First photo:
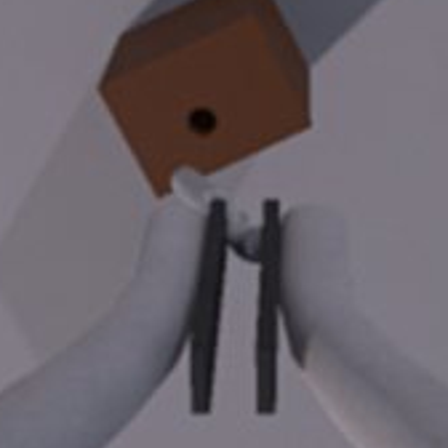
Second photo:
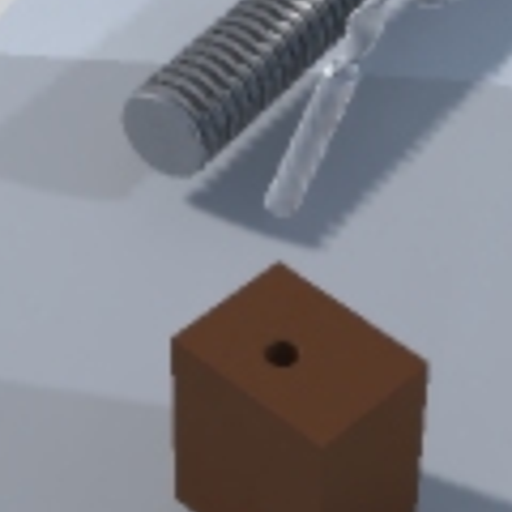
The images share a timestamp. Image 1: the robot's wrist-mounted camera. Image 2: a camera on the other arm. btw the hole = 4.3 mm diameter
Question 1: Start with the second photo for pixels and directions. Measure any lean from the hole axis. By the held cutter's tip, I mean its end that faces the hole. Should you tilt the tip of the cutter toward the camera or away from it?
toward
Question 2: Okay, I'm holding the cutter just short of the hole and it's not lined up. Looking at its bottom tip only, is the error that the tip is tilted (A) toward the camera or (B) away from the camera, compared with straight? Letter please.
B
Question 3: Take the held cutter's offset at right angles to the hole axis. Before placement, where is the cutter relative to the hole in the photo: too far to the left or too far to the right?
It's too far to the left.
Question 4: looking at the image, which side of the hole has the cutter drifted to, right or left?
left
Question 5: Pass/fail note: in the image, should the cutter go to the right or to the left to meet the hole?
To the right
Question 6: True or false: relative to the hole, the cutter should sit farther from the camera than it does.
False
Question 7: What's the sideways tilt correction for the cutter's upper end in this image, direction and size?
Left, 16°
